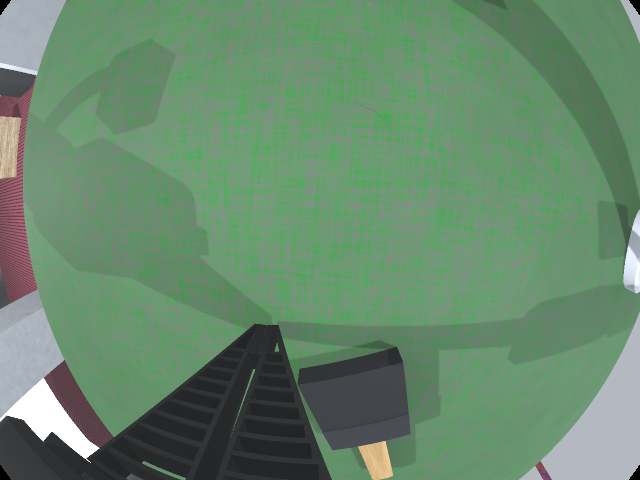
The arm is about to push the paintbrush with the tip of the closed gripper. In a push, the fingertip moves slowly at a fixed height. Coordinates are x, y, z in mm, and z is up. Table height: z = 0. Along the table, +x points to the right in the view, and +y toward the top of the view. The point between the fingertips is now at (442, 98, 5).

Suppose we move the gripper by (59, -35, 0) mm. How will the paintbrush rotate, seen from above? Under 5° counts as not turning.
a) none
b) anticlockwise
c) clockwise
c
